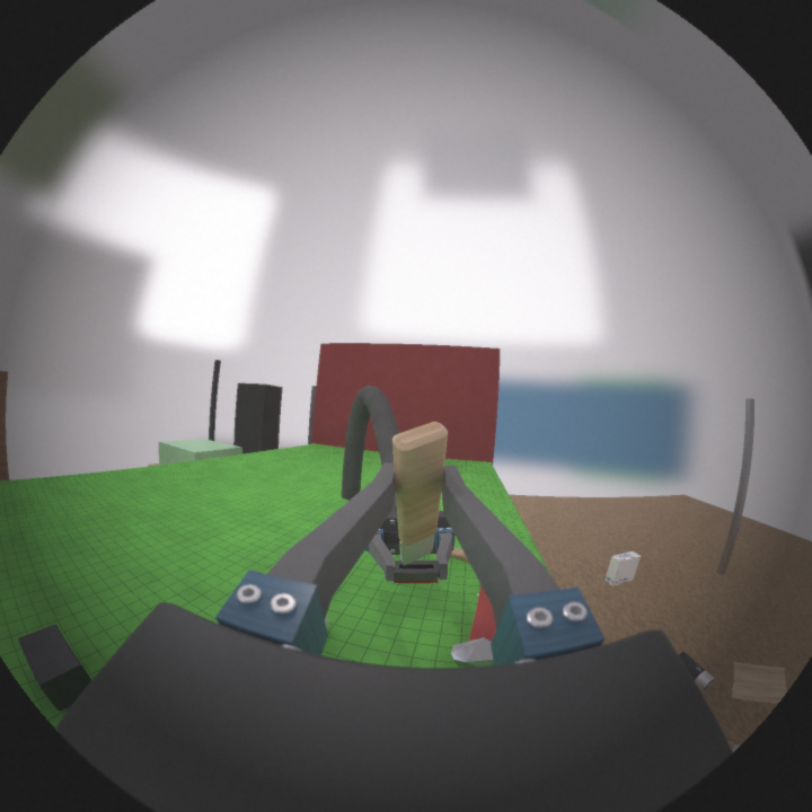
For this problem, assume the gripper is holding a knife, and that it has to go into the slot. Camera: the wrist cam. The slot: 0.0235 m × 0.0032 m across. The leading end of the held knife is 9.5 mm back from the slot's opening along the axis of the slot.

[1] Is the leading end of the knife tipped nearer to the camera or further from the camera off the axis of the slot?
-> Nearer
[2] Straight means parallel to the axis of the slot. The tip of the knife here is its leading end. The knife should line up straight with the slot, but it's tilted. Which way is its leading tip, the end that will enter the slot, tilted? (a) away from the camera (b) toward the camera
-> b
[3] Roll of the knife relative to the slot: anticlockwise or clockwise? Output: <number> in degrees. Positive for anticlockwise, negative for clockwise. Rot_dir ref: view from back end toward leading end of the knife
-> 28
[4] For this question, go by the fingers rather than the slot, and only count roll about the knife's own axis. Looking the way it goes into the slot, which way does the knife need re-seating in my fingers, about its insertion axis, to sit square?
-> Clockwise
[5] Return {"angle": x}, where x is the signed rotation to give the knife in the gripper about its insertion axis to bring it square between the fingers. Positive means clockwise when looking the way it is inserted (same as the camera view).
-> {"angle": 31}
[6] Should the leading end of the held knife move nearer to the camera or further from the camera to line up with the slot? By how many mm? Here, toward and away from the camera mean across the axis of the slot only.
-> Nearer, 2.5 mm
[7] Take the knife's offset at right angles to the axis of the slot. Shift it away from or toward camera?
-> Toward
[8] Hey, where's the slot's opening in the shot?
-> (416, 566)
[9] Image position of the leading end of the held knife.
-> (416, 559)
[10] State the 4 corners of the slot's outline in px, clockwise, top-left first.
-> (399, 564), (433, 564), (433, 568), (399, 568)
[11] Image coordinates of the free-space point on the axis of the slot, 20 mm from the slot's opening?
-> (417, 557)
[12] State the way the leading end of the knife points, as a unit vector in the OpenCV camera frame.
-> [0.02, 0.81, 0.59]
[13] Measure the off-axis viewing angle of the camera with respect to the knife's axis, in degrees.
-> 25 degrees
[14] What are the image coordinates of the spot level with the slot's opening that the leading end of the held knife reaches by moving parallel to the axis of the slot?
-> (416, 563)
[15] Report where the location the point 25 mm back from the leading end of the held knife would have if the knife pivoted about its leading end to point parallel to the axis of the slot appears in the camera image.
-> (417, 545)
